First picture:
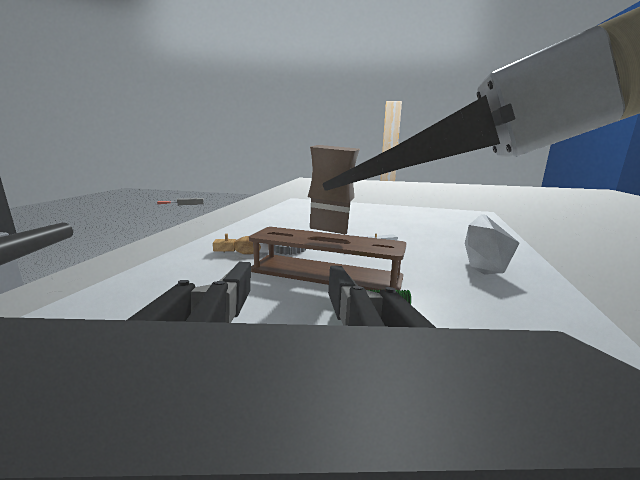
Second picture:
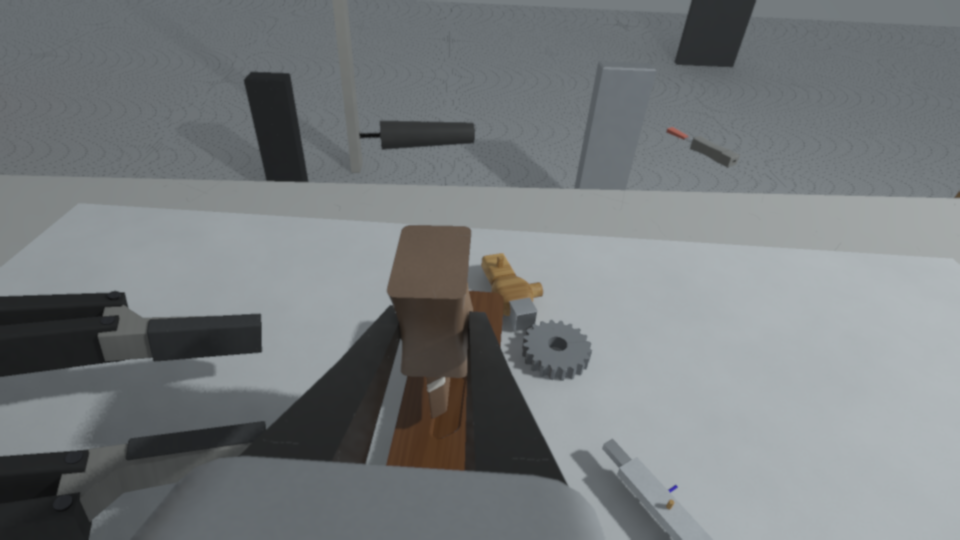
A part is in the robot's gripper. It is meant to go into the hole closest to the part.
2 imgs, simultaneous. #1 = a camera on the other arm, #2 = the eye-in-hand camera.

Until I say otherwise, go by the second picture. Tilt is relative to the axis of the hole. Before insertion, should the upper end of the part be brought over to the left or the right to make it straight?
right

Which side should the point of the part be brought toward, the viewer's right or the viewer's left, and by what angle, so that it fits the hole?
The viewer's left, 3.4°

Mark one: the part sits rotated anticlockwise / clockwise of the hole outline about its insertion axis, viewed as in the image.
anticlockwise

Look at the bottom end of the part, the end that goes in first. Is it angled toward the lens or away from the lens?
away

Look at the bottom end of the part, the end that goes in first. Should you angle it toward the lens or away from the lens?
toward

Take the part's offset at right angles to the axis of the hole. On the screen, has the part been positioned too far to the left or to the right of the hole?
It has been positioned too far to the left.
